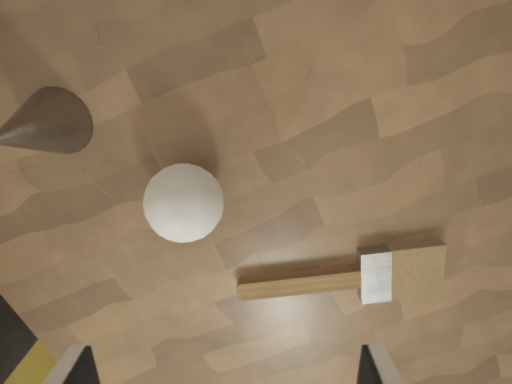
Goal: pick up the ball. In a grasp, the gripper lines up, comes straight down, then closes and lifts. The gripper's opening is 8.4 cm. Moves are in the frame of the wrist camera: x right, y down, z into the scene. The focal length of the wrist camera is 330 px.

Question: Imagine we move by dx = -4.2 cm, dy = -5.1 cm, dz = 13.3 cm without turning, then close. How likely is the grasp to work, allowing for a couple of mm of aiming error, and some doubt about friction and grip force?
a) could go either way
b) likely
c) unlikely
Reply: b
